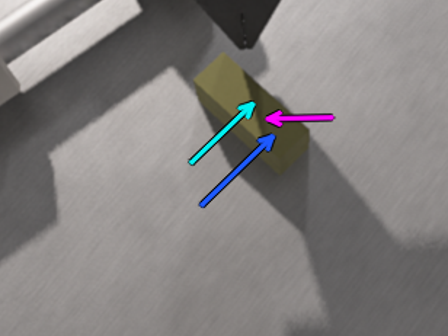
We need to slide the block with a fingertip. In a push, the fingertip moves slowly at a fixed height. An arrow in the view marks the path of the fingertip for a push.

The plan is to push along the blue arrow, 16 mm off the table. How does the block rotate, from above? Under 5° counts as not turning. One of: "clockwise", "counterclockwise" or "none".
counterclockwise
